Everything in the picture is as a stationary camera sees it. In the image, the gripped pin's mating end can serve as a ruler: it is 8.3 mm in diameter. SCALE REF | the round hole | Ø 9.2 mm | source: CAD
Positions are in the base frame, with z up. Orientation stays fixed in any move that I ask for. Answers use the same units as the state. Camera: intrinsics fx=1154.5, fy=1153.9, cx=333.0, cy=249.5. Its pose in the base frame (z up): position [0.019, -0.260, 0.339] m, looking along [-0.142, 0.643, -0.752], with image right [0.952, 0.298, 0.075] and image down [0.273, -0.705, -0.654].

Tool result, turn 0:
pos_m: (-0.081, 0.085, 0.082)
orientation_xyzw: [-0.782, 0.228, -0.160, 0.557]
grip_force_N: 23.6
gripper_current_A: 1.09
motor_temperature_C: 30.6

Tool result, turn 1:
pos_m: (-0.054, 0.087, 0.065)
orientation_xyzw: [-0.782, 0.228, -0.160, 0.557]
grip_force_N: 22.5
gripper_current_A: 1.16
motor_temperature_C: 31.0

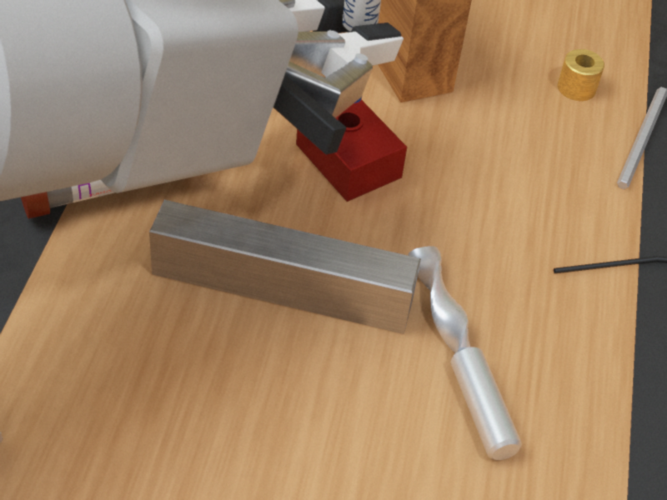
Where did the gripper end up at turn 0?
(-0.081, 0.085, 0.082)
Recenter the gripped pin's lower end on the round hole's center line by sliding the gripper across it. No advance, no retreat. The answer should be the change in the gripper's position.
(0.000, 0.000, 0.000)
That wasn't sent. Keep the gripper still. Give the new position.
(-0.054, 0.087, 0.065)
